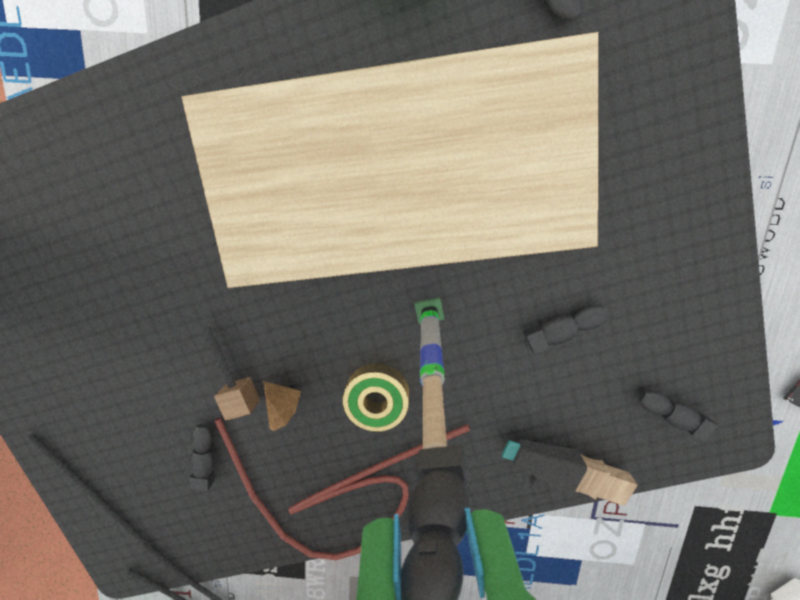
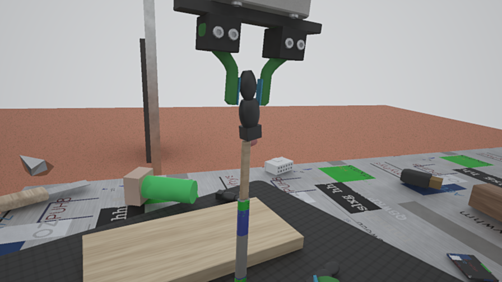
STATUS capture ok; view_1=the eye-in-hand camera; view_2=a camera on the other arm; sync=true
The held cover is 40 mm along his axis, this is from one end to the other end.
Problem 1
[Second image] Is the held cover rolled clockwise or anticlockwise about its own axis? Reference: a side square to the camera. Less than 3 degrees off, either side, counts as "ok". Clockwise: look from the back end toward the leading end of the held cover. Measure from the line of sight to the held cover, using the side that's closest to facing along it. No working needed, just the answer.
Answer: Anticlockwise
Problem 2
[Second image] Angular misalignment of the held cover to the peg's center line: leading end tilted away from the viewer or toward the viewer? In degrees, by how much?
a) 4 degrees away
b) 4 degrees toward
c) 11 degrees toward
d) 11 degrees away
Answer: a
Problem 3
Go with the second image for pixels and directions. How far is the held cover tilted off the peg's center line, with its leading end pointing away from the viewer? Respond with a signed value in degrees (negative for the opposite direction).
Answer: 4
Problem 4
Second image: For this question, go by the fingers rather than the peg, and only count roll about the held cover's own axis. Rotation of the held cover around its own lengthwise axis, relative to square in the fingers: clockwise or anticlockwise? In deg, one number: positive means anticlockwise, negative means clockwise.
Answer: 9
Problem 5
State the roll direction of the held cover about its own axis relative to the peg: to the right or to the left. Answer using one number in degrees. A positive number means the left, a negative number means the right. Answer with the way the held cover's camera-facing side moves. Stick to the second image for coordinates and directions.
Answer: -2
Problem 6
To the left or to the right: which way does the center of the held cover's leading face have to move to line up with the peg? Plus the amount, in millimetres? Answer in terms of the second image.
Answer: Left, 2.7 mm
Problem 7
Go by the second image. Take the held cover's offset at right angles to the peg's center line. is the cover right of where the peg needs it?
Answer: yes
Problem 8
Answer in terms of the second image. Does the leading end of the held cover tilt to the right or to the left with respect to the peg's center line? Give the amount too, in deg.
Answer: Right, 5 degrees
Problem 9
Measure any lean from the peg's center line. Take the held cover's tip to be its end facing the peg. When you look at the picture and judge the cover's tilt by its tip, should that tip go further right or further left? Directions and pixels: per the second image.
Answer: The tip should go further left.
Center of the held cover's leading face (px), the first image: (444, 461)
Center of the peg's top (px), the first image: (435, 451)
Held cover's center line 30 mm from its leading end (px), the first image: (432, 565)
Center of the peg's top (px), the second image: (246, 140)
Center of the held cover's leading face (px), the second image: (250, 138)
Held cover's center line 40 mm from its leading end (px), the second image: (247, 71)
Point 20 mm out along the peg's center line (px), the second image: (247, 107)
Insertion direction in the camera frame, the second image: [-0.04, 0.96, 0.27]
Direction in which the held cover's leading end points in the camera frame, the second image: [0.05, 0.94, 0.33]
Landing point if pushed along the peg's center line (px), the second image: (250, 140)
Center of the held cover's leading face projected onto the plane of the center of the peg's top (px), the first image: (443, 457)
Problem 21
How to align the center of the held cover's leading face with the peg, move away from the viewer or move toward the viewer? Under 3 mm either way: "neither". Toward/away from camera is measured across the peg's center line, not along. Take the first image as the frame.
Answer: neither
